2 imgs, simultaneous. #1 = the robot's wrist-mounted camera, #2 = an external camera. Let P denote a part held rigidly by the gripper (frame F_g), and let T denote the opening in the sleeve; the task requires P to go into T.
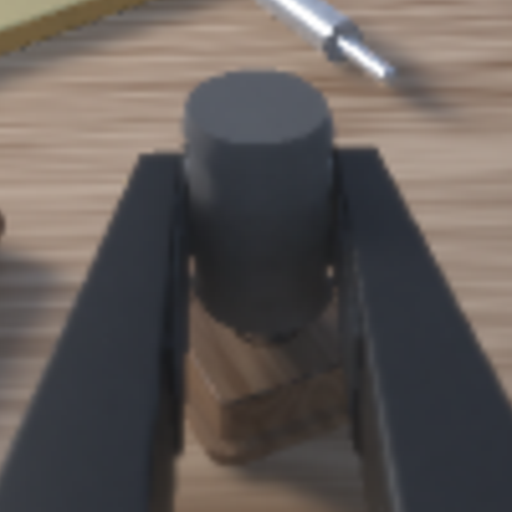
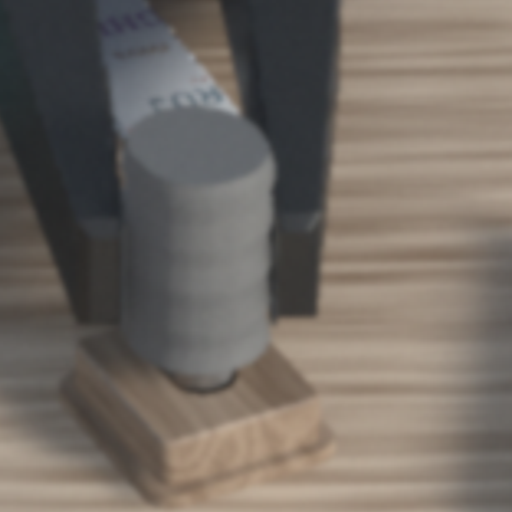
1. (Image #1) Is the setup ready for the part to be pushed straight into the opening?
Yes. It's lined up and straight, so push it straight in.

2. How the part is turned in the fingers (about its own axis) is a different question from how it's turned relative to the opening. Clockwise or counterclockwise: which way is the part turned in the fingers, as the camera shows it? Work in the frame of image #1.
counterclockwise

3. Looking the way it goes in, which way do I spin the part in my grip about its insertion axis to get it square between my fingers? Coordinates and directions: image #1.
Clockwise
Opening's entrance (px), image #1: x=261, y=317
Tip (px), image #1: x=263, y=317
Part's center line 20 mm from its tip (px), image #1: x=259, y=196
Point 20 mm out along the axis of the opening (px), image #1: x=257, y=196
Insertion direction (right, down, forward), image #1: [0.03, 0.87, 0.49]
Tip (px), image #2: x=194, y=365
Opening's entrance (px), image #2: x=196, y=367
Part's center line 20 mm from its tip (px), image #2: x=196, y=235
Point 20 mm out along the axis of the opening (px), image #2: x=198, y=238
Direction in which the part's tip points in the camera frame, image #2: [-0.04, 0.83, 0.55]
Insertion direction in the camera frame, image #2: [-0.04, 0.83, 0.55]
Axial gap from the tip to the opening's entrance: 0.2 mm
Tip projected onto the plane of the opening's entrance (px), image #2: x=194, y=366
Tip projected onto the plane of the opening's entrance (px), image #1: x=263, y=318
